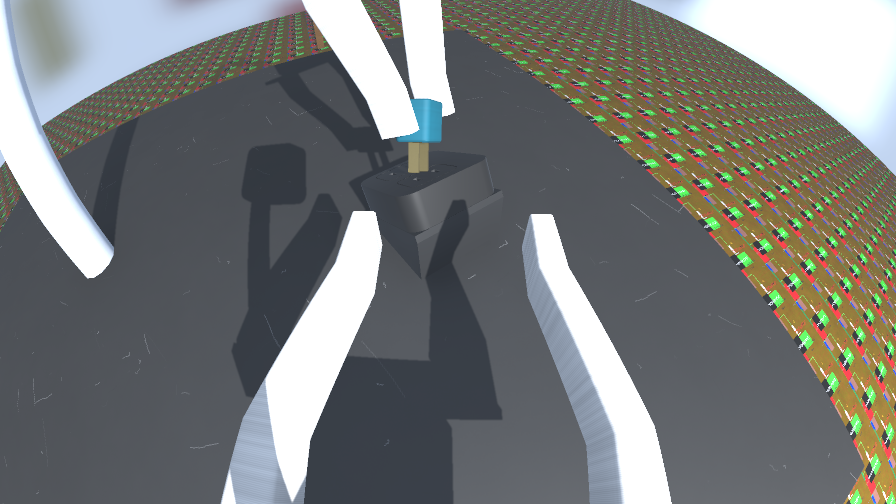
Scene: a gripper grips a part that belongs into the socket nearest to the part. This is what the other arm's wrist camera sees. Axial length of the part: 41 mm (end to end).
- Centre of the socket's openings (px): (426, 174)
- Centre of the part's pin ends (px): (418, 172)
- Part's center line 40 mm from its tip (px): (420, 103)
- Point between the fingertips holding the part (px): (420, 124)
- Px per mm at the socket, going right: 1.7
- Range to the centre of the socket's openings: 21.6 cm
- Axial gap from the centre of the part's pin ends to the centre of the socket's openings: 3 mm
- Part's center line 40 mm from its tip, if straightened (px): (397, 106)
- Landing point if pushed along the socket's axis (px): (419, 176)
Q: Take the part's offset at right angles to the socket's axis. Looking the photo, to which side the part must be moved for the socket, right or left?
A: Right
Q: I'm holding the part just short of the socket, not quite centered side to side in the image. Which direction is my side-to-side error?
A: Leftward.
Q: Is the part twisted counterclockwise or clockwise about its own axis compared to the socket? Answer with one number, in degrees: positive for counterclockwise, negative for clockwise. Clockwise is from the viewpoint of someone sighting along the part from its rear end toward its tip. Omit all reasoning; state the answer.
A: 38
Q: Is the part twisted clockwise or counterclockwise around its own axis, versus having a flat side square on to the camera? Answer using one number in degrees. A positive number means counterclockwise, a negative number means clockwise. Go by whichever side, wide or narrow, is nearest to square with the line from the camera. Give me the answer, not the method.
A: -24
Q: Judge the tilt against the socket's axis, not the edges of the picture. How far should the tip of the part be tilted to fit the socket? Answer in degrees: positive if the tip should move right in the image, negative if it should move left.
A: +19°
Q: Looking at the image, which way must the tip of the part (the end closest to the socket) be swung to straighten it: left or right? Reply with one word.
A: right
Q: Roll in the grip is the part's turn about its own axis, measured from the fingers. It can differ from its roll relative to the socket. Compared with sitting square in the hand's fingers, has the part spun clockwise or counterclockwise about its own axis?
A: Counterclockwise
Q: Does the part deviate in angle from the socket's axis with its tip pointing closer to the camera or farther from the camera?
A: Closer
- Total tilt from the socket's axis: 21°
